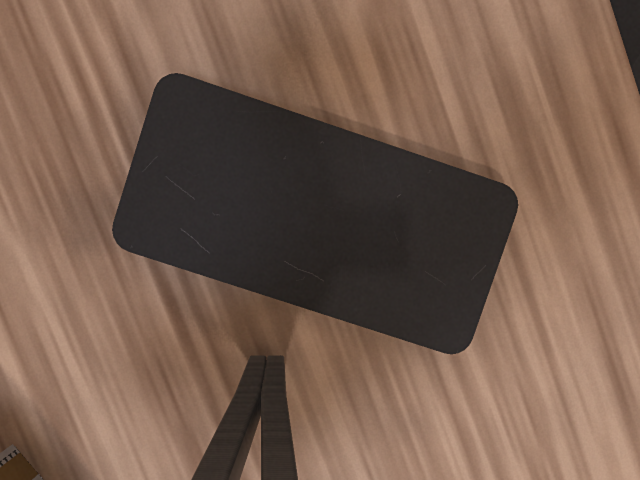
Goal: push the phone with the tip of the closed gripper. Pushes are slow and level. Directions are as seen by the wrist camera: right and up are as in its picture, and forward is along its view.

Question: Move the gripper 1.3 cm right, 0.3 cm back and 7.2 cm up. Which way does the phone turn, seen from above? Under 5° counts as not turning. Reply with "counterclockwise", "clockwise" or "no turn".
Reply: clockwise
